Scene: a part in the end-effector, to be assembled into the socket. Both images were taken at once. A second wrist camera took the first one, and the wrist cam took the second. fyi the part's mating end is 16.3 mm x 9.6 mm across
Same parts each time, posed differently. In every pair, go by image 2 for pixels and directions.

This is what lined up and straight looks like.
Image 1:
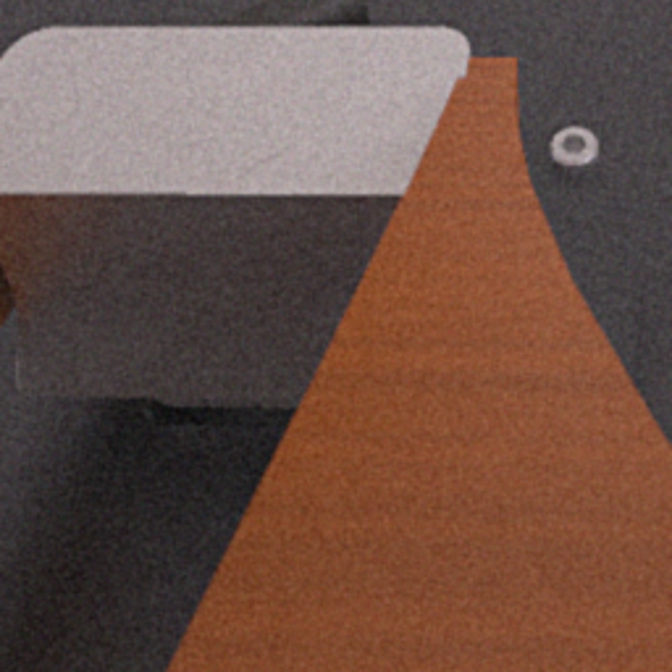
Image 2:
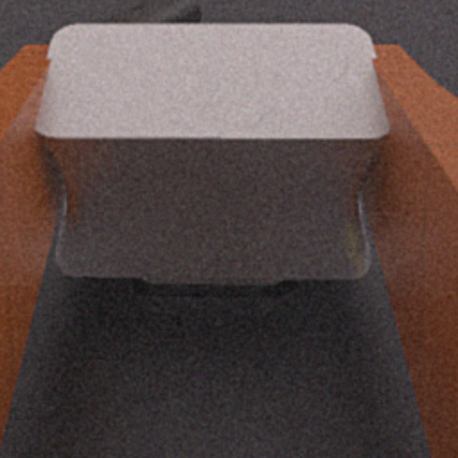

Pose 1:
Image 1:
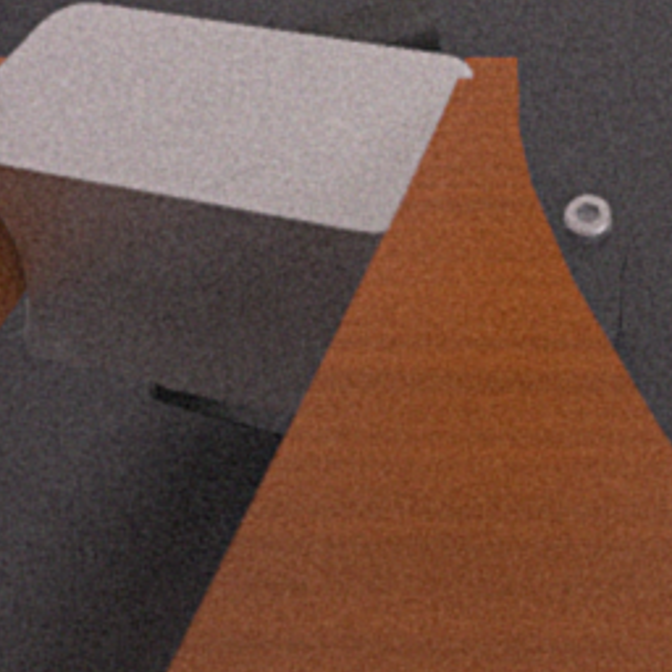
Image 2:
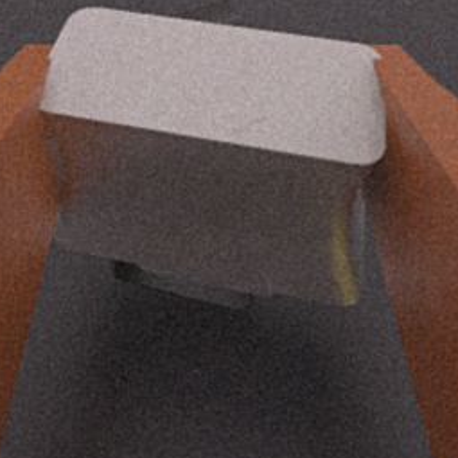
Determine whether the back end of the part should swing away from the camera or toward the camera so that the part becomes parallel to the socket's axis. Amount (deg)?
0.0 degrees

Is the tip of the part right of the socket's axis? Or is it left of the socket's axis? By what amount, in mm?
2.7 mm right

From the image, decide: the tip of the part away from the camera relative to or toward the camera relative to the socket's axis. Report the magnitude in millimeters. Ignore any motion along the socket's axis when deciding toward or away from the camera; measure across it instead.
4.1 mm toward
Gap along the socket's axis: 7.2 mm

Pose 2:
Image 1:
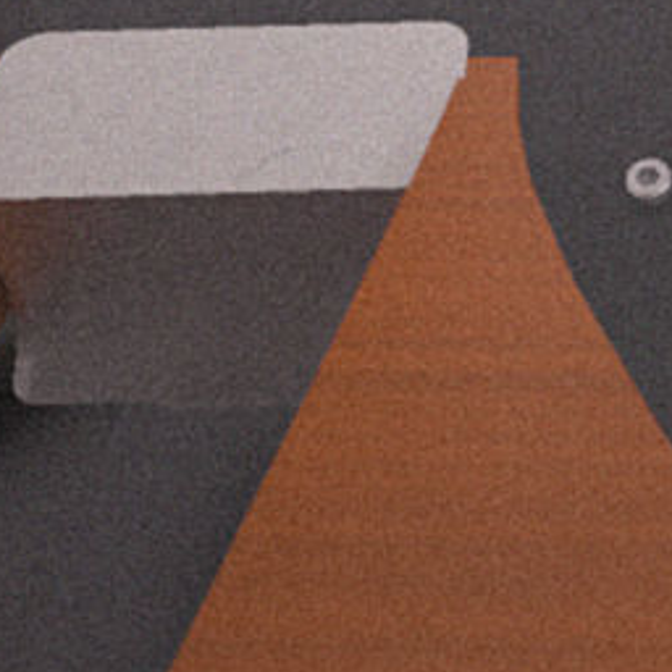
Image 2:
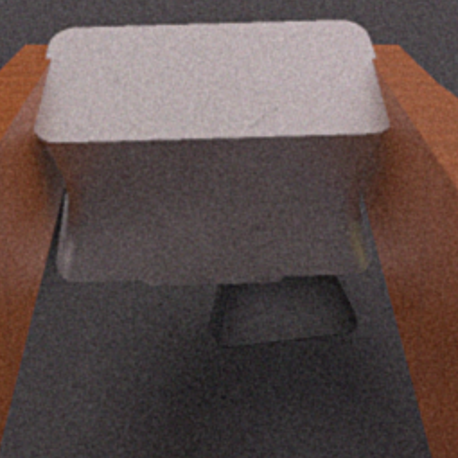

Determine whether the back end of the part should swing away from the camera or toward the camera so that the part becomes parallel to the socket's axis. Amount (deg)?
0.0 degrees

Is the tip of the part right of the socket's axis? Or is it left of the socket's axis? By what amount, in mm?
6.6 mm left
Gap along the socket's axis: 11.8 mm

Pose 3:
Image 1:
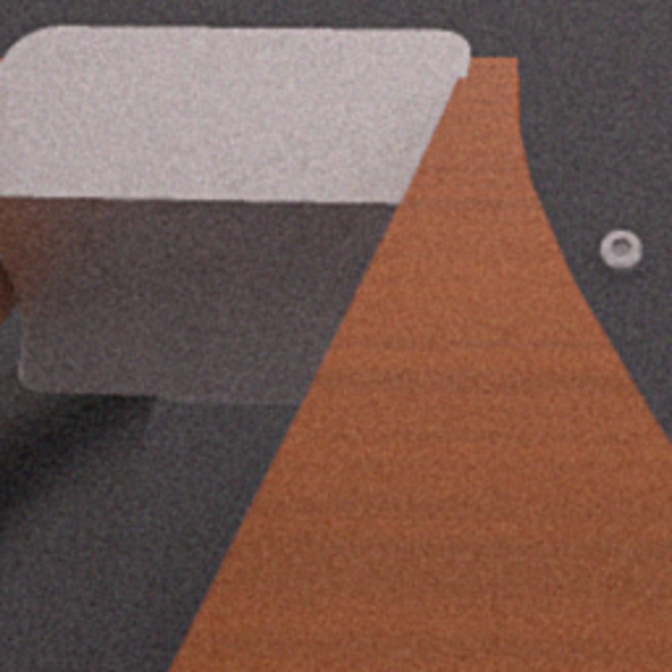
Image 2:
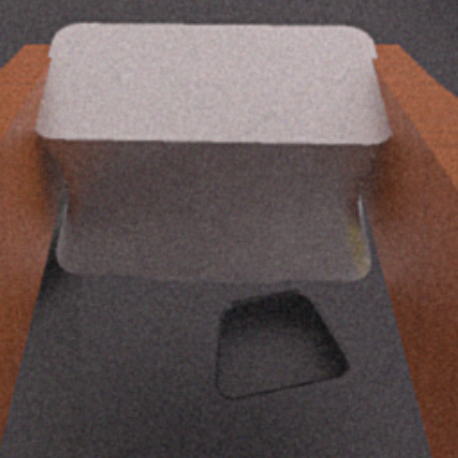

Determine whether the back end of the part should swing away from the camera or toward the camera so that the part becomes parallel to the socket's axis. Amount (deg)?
2.1 degrees toward

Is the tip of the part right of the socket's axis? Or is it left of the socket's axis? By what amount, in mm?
8.6 mm left

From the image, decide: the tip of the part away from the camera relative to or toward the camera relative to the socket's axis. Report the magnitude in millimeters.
2.1 mm toward
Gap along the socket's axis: 25.0 mm
